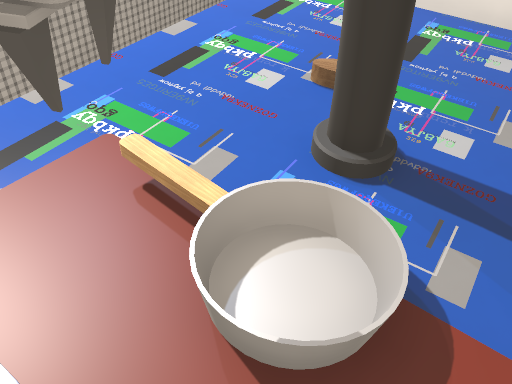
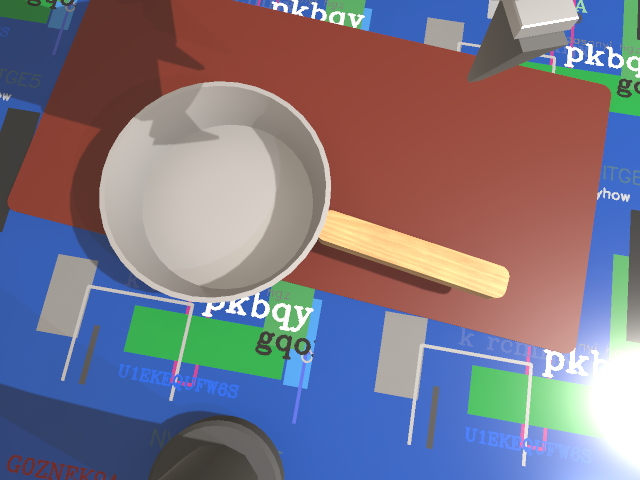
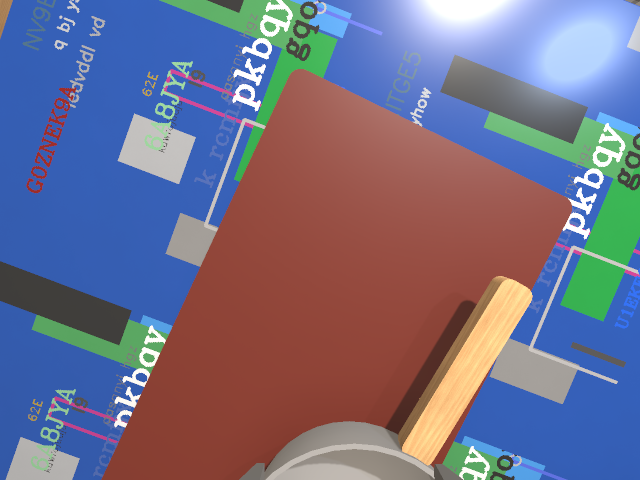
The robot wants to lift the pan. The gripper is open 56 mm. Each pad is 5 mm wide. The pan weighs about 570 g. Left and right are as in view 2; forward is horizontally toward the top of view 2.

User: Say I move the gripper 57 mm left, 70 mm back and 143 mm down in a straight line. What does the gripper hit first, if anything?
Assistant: The pan
